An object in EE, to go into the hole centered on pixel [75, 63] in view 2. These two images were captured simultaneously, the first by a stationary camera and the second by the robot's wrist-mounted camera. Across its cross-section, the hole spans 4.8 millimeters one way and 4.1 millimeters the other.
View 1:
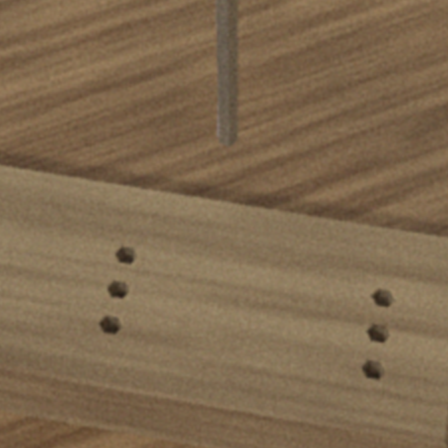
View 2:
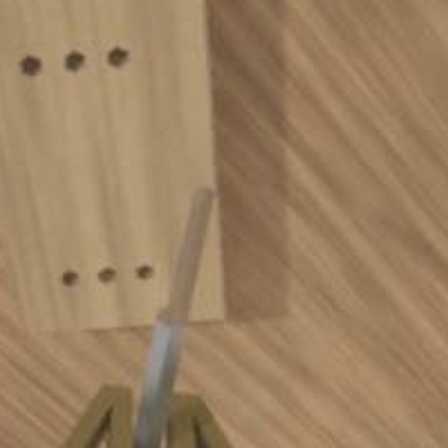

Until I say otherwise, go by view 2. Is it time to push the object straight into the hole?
Not yet. Tilt the object's rear end 9.5° to the right and 2.5° further from the camera, pivoting on its tip. Turn it 13.9° anticlockwise, as seen from its rear end. Shift the object 25.2 mm to the left and 14.4 mm nearer to the camera. Then guide it straight in.
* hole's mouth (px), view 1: [119, 288]
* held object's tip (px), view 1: [228, 138]
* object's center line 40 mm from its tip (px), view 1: [226, 30]
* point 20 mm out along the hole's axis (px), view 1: [121, 234]
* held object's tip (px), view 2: [204, 194]
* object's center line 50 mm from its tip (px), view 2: [165, 362]
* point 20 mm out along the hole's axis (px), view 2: [69, 111]
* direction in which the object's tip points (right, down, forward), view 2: [0.17, -0.57, 0.80]
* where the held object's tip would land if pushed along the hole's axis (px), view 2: [198, 128]
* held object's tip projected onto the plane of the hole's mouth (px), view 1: [218, 210]
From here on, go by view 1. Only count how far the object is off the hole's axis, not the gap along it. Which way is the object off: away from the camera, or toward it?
away
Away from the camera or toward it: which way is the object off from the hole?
away
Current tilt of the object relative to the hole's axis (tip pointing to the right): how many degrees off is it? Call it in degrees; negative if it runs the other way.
4.3
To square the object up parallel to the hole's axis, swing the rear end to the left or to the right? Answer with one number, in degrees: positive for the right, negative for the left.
4.3
